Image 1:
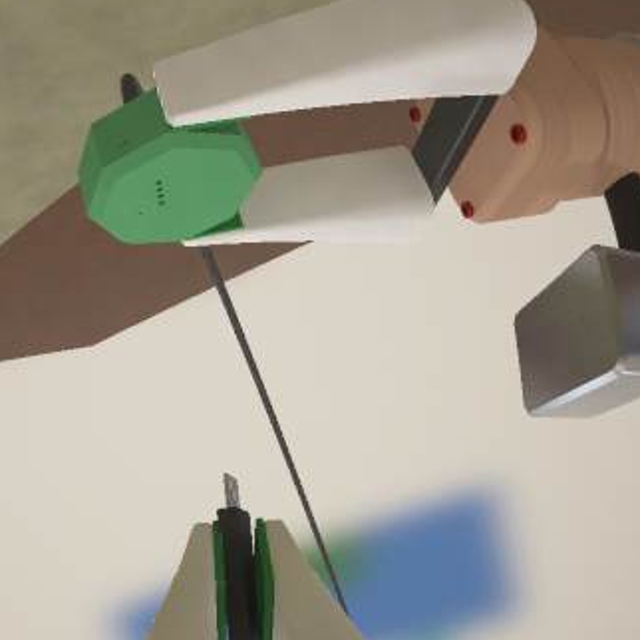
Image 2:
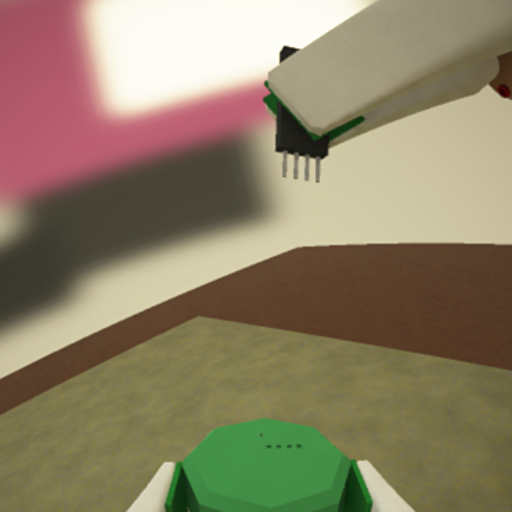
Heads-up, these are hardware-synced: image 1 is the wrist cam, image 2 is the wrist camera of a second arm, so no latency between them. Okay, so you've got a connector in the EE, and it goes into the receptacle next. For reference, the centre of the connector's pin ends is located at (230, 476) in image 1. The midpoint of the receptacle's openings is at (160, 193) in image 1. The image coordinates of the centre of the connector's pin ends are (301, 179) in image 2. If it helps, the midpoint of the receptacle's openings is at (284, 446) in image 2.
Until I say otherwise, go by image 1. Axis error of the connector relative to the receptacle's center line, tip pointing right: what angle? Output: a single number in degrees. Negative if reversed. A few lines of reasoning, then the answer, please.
Tip at (230, 476)
20 mm back along its center line: (241, 589)
If it were straight, that would be at (263, 584)
The difference has a component of 22.2 px left
At about 5.82 px/mm, that's 22.2 / 5.82 = 3.8 mm
Its tail end leans asin(3.8 / 20) = 11° that way, so its tip points right
Answer: +11
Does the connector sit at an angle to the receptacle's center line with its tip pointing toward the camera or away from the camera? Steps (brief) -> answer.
If it were straight, the connector would be seen about 84° from end-on
It's seen about 81° from end-on
Its tail end leans 84 - 81 = 3° toward the camera, so its tip points away from the camera
Answer: away
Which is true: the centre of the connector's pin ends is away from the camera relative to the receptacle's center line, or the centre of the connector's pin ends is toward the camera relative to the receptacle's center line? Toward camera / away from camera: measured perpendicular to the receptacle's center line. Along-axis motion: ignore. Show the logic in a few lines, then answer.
Image 1: tip at (230, 476), receptacle at (160, 193)
Image 2: tip at (301, 179), receptacle at (284, 446)
Let g be the gap along the axis, d the offset away from image 1's camera, and s the offset to the right in image 1
s ≈ -3.2 mm
In image 1 it looks 49.3 mm out along the axis: 0.81 g + 0.59 d + 0.01 s = 49.3
In image 2 it looks 2.0 mm across the axis (right is positive): -0.98 d + 0.19 s = 2.0
Solving: g = 62.8 mm, d = -2.7 mm
Answer: toward
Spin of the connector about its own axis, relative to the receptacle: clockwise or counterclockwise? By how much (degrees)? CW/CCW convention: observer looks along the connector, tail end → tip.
counterclockwise, 14°
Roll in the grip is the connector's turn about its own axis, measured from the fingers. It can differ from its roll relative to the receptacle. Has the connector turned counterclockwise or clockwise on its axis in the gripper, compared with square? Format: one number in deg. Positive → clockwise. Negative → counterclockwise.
-14
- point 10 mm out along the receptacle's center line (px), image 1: (171, 229)
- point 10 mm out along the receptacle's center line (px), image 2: (285, 411)
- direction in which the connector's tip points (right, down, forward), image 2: [-0.05, 0.99, 0.14]
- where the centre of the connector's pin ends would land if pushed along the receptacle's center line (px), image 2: (292, 438)
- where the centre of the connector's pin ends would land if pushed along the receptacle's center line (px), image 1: (144, 191)
